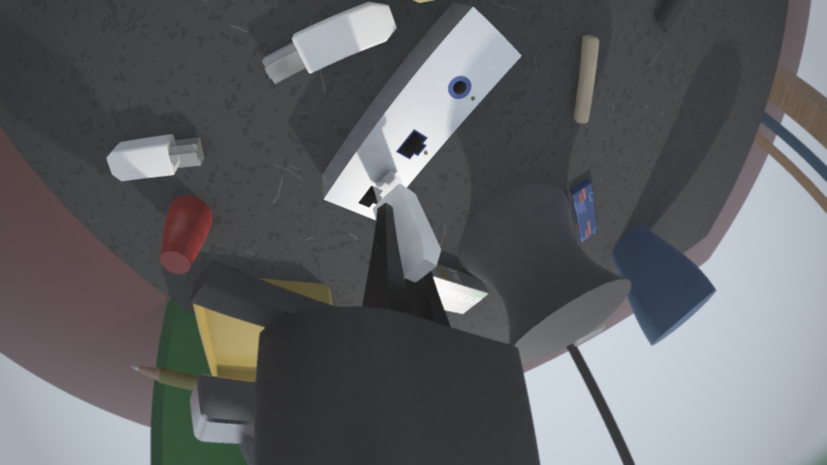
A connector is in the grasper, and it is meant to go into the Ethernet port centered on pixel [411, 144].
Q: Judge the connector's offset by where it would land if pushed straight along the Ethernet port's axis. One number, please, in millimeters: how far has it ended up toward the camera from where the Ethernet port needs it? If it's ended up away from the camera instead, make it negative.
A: -13 mm
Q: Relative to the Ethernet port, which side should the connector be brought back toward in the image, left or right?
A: Right
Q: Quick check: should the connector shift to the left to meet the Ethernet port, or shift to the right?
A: It should shift to the right.
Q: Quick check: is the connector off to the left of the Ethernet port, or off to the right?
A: It's off to the left.
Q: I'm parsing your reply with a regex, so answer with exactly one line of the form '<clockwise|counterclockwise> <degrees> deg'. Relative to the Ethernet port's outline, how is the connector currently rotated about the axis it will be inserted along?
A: clockwise 9 deg
